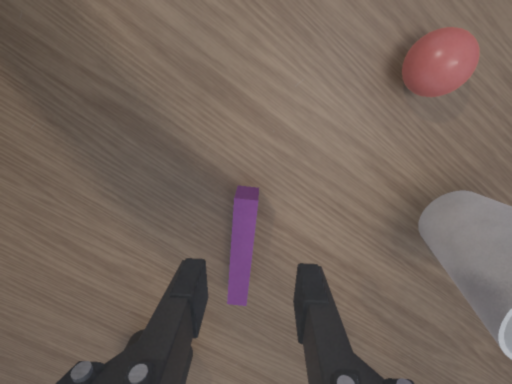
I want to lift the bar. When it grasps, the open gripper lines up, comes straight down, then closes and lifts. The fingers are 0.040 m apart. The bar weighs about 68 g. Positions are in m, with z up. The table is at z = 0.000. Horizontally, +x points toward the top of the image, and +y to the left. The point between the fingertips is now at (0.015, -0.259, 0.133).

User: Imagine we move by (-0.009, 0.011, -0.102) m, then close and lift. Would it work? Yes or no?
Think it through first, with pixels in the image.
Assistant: Open fingertips: (221, 197) and (268, 199)
Their height above the table: 0.031 m
Way in: clear.
Between the pads: nothing. They close 0.002 m short of it.
Answer: No
